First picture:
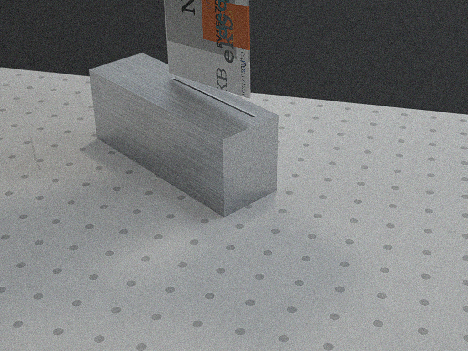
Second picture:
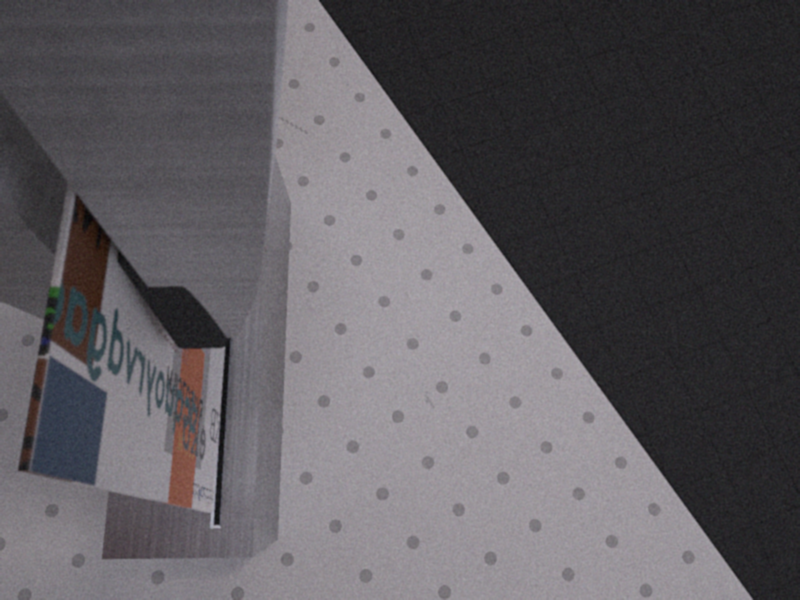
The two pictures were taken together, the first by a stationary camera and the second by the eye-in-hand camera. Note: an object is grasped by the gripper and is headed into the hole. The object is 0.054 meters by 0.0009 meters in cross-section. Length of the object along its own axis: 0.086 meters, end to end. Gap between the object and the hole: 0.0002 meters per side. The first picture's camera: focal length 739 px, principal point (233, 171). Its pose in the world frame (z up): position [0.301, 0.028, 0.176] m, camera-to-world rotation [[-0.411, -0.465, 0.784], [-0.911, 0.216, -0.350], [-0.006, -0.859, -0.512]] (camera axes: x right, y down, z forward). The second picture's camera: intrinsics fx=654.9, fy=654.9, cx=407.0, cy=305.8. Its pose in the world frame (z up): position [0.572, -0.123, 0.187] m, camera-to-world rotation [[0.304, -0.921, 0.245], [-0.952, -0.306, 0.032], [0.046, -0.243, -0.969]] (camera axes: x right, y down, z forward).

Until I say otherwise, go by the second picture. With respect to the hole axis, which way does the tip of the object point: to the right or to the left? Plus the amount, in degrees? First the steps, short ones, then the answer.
Tip at (220, 383)
20 mm back along its center line: (202, 360)
If it were straight, that would be at (195, 370)
The difference has a component of 6.1 px to the right
At about 5.34 px/mm, that's 6.1 / 5.34 = 1.1 mm
Its tail end leans asin(1.1 / 20) = 3° that way, so its tip points to the left
So: 3° left

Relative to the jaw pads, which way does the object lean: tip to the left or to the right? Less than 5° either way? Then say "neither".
Left

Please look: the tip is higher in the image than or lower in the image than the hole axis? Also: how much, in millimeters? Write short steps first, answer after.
Tip at (220, 383), hole at (223, 398)
Gap along the axis ≈ 4.3 mm
Pushed straight in, it lands at (224, 386)
Its miss has a component of 12.1 px toward the top of the picture
Scale that way ≈ 4.47 px/mm
Offset = 12.1 / 4.47 = 2.7 mm
So: 2.7 mm higher

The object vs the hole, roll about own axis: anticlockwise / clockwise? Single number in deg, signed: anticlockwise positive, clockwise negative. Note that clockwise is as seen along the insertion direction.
0

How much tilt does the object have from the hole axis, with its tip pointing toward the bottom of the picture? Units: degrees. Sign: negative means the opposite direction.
6

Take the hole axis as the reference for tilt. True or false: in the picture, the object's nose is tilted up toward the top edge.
False
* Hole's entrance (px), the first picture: (211, 96)
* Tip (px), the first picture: (207, 85)
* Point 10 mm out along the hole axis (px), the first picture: (211, 75)
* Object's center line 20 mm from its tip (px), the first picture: (205, 40)
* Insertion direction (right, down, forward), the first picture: [0.01, 0.86, 0.51]
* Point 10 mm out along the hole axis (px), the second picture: (212, 393)
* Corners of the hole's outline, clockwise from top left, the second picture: (227, 285), (233, 285), (219, 521), (213, 521)
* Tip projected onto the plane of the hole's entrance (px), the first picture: (207, 94)

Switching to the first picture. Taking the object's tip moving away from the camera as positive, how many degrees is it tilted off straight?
-6°

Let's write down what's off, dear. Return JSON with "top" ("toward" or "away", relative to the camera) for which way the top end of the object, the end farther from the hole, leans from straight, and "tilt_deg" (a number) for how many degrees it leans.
{"top": "away", "tilt_deg": 6}
